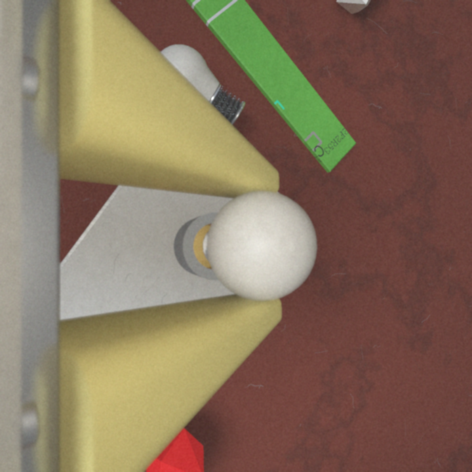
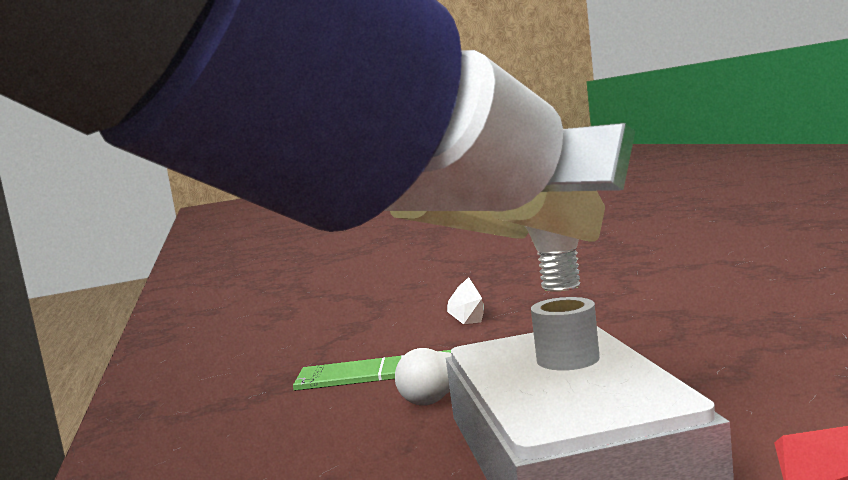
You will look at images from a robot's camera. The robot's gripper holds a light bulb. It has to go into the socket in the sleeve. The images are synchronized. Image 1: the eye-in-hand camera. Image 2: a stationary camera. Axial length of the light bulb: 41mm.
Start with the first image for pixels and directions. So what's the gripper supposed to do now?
It's lined up and straight, so push it straight in.
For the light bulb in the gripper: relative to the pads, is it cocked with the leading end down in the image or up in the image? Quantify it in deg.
0°
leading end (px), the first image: (223, 246)
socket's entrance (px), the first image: (216, 246)
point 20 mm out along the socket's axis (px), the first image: (236, 245)
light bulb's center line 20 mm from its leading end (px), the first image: (246, 245)
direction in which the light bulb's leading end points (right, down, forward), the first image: [-0.32, 0.03, 0.95]
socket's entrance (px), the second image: (562, 305)
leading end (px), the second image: (560, 286)
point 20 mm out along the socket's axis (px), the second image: (556, 250)
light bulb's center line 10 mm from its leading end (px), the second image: (558, 258)
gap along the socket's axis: 6.9 mm
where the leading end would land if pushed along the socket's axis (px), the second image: (562, 305)
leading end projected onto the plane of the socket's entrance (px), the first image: (217, 246)
